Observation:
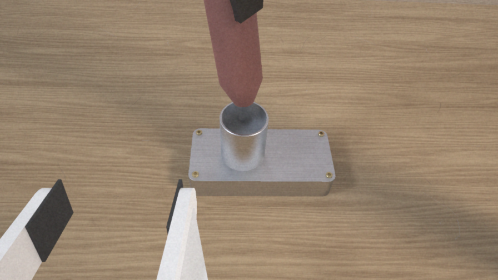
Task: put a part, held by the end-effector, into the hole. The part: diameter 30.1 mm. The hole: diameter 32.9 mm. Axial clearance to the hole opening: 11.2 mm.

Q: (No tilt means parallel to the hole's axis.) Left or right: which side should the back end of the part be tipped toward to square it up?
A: Right

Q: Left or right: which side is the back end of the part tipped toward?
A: Left

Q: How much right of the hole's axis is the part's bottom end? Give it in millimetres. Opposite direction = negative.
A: -0.7

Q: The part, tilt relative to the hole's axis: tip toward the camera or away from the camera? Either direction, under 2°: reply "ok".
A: toward

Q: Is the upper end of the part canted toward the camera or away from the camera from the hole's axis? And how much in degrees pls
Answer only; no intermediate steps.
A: away, 10°

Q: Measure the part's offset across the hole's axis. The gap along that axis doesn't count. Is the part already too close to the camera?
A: No

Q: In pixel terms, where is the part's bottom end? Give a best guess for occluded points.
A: [243, 101]

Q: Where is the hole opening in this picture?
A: [244, 117]

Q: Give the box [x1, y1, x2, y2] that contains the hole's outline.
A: [221, 101, 266, 134]

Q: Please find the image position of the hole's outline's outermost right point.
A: [266, 118]

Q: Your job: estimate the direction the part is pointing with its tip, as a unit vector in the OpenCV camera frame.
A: [0.10, 0.75, 0.65]

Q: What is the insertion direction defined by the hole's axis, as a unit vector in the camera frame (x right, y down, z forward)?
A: [-0.05, 0.63, 0.77]

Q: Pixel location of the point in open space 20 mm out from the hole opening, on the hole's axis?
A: [245, 97]

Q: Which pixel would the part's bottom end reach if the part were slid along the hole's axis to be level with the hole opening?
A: [243, 111]
